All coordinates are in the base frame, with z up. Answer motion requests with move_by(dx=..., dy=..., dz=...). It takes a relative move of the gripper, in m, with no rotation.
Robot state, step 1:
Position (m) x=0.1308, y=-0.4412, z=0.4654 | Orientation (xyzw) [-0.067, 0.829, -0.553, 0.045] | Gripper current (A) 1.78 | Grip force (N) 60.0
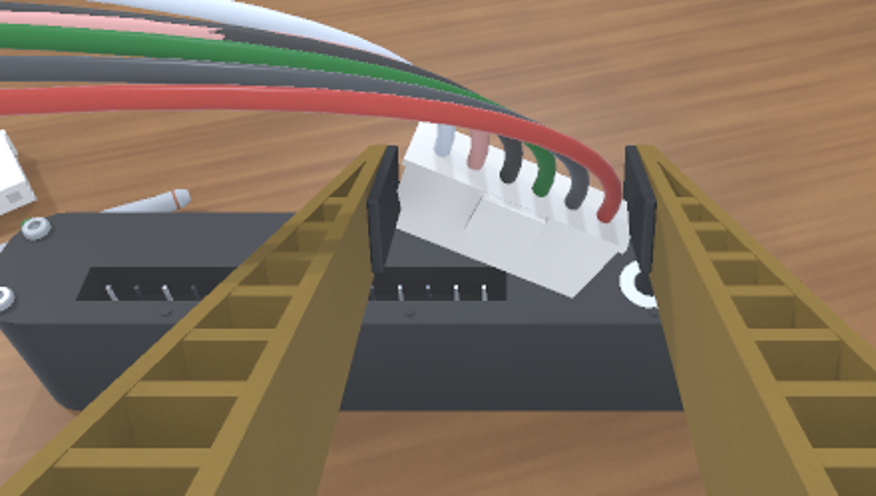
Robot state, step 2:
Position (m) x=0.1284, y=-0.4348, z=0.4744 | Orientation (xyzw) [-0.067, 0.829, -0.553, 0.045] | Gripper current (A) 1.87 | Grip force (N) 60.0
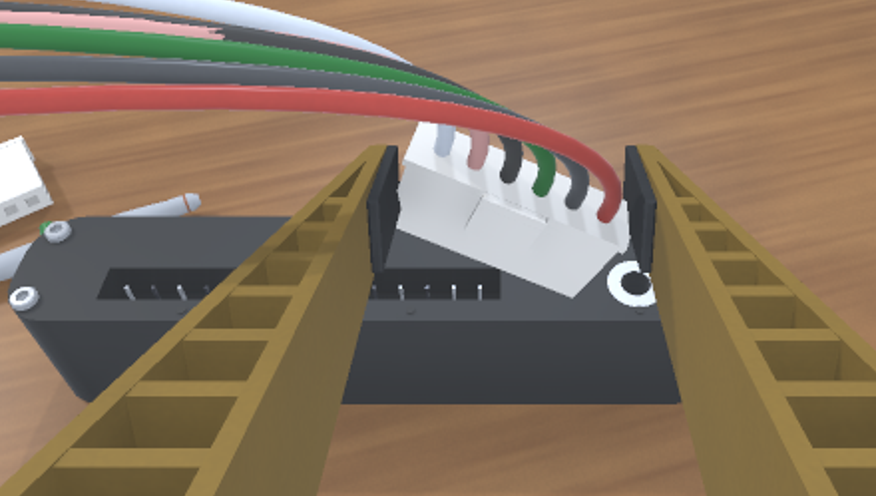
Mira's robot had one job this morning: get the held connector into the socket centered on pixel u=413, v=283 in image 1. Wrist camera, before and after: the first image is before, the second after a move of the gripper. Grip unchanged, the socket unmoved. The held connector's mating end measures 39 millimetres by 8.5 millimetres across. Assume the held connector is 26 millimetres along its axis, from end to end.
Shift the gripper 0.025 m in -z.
move_by(dx=0.0000, dy=0.0000, dz=-0.0250)
